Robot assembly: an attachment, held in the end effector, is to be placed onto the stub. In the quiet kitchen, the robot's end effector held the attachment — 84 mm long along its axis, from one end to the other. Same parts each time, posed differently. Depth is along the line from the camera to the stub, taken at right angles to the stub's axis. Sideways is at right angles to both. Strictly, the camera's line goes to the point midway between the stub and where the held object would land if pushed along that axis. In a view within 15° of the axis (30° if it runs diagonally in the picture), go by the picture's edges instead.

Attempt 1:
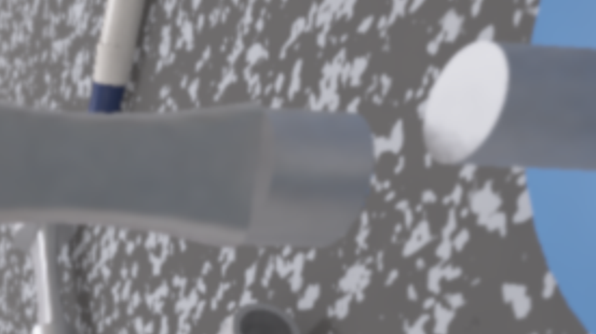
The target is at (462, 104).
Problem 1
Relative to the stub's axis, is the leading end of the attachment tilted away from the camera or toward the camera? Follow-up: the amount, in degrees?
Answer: 0.0 degrees
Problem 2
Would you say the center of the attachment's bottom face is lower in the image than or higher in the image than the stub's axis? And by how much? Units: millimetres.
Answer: Lower, 8.2 mm
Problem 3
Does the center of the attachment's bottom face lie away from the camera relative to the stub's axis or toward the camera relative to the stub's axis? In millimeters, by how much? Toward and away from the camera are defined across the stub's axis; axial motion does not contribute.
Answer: Away, 17.1 mm
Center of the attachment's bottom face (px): (335, 181)
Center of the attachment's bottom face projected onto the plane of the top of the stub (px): (342, 181)
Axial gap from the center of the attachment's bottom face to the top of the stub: 1.0 mm

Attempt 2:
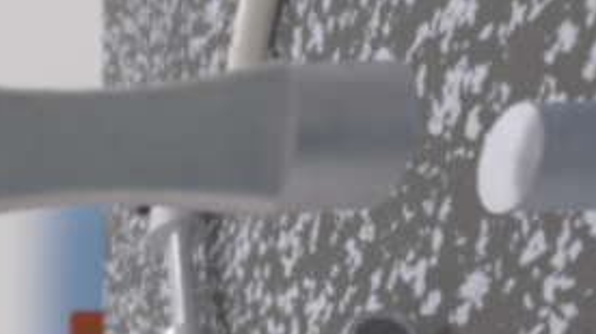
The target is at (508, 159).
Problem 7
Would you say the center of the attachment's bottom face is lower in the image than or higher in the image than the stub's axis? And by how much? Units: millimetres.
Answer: Higher, 2.5 mm
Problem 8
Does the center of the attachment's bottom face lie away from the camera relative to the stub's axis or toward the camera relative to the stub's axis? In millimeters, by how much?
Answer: Away, 1.3 mm
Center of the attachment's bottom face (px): (383, 136)
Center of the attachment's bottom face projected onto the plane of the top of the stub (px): (507, 133)
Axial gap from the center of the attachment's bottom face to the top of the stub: 13.0 mm

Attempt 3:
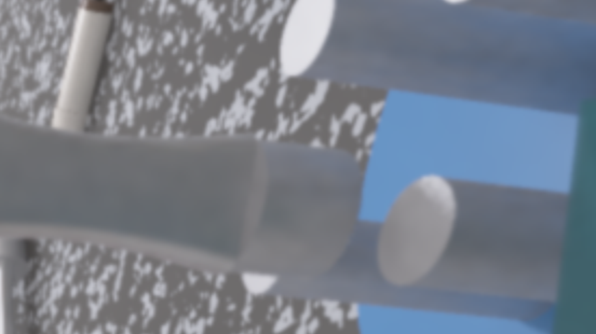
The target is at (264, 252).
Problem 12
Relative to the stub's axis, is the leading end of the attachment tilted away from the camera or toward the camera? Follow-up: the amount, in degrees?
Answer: 0.0 degrees
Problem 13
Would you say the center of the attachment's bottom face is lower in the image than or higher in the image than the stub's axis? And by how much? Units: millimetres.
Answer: Higher, 5.0 mm
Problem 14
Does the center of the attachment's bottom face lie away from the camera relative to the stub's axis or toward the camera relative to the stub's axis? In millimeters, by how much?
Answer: Toward, 11.4 mm
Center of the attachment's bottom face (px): (322, 216)
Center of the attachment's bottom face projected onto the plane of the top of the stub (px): (323, 216)
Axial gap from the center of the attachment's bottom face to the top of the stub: 0.2 mm

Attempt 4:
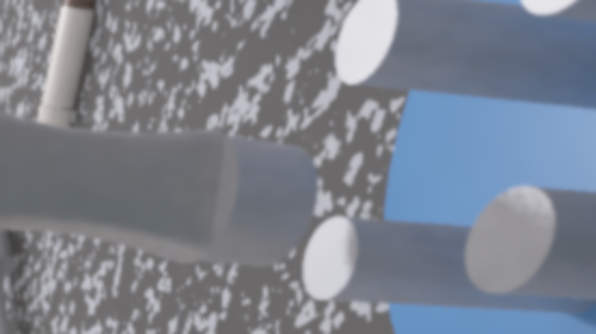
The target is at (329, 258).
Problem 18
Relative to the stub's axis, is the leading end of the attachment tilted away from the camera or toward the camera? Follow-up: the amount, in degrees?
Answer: Away, 5.7 degrees
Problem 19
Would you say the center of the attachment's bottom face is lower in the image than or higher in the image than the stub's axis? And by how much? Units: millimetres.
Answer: Higher, 6.0 mm
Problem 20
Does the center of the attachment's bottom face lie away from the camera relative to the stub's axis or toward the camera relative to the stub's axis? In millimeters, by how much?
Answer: Toward, 1.2 mm
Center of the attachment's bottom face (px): (276, 207)
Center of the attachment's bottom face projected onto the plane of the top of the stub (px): (346, 212)
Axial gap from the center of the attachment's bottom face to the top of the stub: 10.4 mm

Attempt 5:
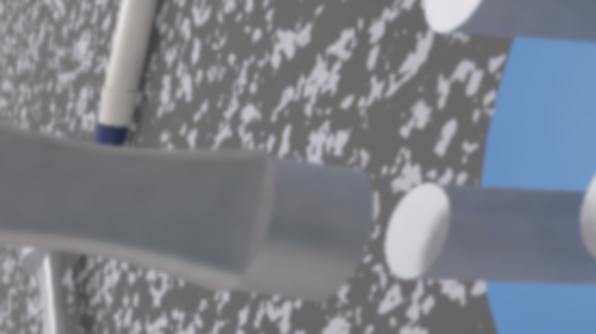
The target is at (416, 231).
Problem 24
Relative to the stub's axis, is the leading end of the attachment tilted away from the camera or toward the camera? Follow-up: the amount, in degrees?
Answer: Toward, 3.1 degrees
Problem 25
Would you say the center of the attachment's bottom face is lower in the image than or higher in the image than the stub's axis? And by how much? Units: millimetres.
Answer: Lower, 1.0 mm
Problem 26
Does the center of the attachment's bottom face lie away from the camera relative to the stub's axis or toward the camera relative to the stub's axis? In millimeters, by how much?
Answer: Toward, 1.2 mm
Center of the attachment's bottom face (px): (334, 237)
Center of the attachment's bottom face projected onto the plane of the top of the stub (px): (420, 240)
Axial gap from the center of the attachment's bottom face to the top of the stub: 11.1 mm

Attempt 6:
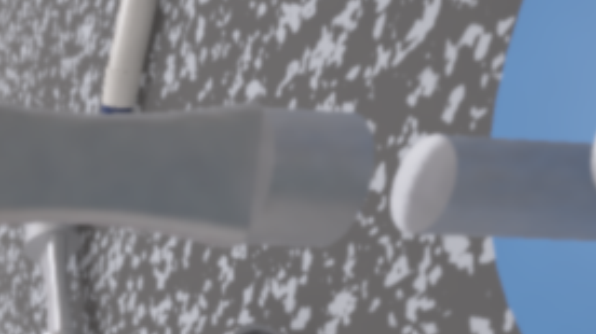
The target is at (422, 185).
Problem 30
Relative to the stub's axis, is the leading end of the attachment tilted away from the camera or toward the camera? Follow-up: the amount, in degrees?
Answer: 0.0 degrees
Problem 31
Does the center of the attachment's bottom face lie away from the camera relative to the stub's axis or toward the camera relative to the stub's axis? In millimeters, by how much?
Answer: Away, 2.3 mm
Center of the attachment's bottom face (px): (335, 181)
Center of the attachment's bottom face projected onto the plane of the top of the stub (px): (409, 185)
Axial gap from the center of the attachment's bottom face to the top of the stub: 9.6 mm
